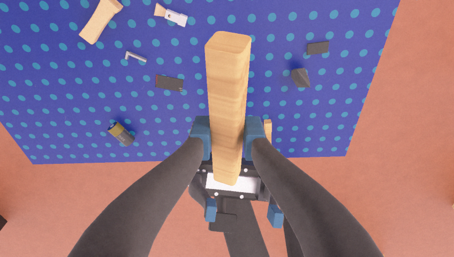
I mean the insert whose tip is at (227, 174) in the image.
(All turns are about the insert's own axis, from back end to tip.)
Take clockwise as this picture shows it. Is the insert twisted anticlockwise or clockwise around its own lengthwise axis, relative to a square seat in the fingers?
clockwise
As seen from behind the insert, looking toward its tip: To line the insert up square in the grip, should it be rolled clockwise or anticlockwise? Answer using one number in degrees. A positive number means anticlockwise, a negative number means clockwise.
+19
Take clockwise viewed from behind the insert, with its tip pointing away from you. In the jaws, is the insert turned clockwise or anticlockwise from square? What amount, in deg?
19° clockwise
